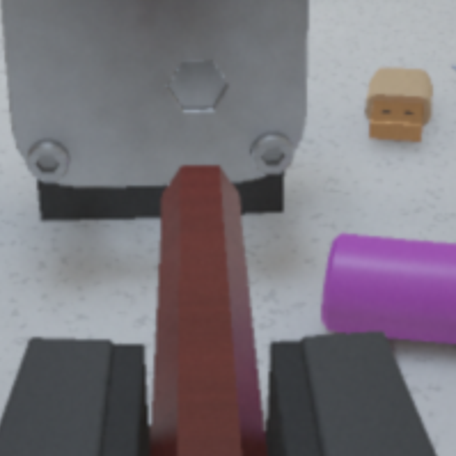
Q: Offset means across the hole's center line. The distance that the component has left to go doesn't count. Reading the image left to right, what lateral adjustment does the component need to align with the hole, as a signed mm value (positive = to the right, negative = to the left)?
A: +2 mm

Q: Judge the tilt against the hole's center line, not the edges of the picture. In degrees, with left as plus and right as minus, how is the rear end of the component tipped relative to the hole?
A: +3°

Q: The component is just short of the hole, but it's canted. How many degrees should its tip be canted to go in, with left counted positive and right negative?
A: +3°
